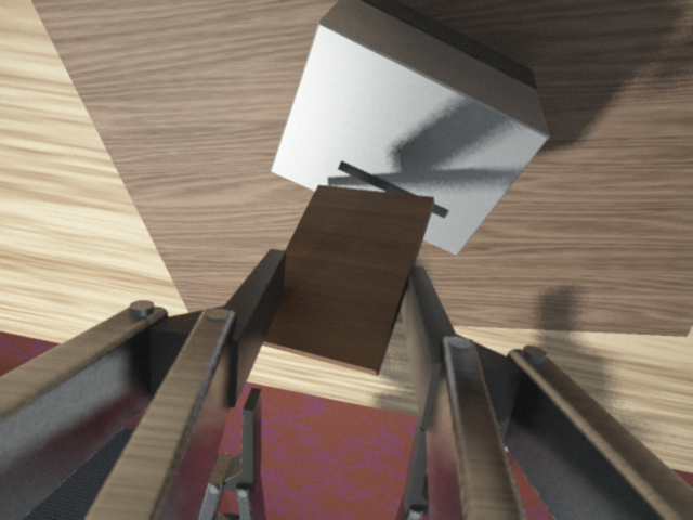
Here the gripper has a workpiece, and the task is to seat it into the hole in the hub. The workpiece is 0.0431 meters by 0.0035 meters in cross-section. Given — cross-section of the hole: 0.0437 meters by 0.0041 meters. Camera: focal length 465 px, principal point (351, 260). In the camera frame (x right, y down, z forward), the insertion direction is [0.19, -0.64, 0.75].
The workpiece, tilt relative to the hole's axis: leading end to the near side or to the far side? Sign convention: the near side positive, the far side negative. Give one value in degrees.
+19
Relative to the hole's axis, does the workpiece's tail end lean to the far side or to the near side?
far side
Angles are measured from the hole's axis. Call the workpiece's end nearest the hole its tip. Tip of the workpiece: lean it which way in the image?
Left
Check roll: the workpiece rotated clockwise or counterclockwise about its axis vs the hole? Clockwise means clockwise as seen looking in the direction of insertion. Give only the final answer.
counterclockwise
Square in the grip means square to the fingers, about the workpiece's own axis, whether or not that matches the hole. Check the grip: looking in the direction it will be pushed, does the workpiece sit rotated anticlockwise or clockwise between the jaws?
It sits rotated anticlockwise between the jaws.
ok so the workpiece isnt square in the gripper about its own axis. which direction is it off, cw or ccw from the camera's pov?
ccw
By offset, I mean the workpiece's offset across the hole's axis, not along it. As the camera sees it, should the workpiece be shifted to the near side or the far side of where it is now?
the far side
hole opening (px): (394, 190)
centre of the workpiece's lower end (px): (374, 193)
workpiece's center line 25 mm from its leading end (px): (350, 250)
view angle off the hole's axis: 32°
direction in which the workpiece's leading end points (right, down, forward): [0.33, -0.81, 0.48]
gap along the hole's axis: 7.5 mm
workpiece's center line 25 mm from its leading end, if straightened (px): (362, 236)
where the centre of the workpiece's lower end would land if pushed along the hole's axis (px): (377, 182)
